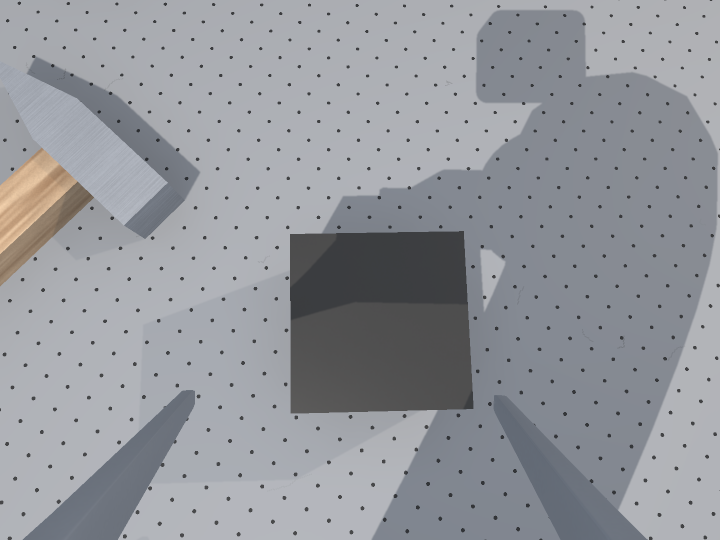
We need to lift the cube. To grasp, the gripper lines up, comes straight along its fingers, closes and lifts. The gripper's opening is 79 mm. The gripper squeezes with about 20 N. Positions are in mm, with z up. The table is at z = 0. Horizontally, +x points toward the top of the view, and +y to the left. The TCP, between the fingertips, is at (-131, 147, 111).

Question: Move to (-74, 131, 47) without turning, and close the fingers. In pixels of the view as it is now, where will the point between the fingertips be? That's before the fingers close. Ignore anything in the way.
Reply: (388, 242)

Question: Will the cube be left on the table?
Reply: No
